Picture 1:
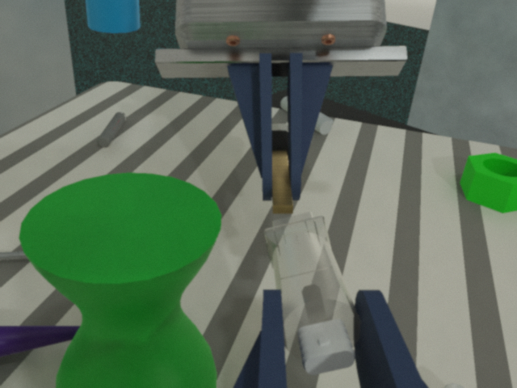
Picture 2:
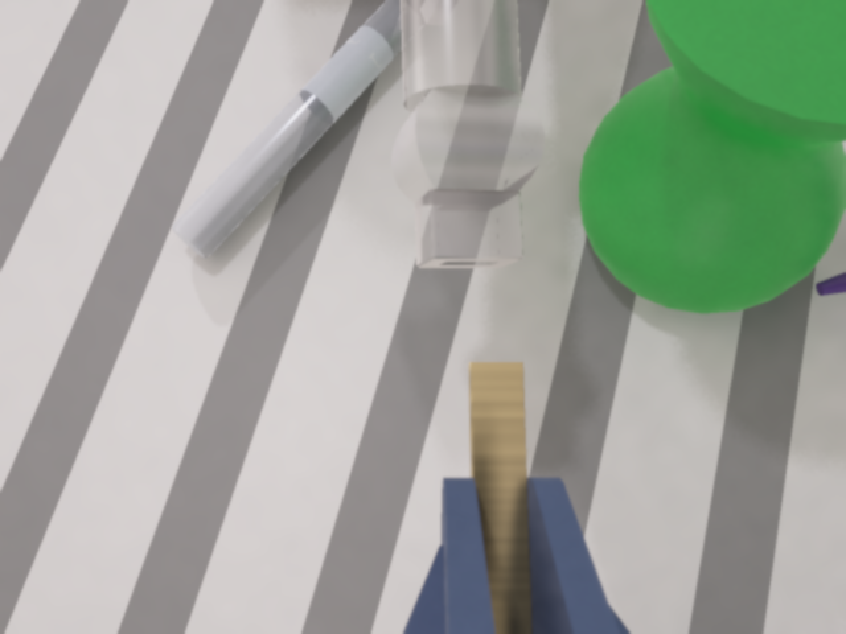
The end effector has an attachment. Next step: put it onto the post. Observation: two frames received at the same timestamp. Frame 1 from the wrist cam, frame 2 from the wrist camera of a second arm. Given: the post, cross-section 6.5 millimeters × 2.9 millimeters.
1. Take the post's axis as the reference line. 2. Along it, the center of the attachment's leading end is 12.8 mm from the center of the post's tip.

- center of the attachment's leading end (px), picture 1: (294, 228)
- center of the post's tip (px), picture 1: (282, 209)
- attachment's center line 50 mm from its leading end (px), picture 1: (317, 316)
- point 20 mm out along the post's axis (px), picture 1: (285, 242)
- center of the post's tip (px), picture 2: (495, 364)
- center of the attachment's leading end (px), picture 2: (469, 263)
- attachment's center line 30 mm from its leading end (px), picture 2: (460, 33)
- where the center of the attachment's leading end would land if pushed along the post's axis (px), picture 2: (470, 363)
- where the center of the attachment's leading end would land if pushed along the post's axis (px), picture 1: (292, 208)

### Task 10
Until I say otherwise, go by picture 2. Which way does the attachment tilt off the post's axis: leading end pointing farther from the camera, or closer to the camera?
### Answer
farther

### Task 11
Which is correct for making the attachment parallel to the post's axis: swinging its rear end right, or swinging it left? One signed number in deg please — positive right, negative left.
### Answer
1

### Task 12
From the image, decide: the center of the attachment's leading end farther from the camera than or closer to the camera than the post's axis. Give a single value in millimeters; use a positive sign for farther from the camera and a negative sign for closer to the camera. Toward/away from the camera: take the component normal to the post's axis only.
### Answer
-0.6

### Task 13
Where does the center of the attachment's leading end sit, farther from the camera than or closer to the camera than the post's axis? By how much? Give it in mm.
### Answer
closer, 0.6 mm

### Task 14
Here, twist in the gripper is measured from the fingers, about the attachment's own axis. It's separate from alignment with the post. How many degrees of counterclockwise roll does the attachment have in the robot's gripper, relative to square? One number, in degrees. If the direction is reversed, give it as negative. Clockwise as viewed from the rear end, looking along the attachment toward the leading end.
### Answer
14

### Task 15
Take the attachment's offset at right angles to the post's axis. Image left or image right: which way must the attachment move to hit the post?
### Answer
Image right

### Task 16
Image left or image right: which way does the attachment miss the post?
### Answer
Image left

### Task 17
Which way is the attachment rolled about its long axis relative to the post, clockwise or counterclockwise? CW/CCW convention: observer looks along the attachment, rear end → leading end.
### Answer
counterclockwise

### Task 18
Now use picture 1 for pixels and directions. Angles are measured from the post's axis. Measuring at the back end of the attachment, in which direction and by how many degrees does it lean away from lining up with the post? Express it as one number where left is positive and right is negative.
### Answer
-3°

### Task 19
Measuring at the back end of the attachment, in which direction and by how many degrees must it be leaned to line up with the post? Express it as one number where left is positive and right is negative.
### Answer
+3°
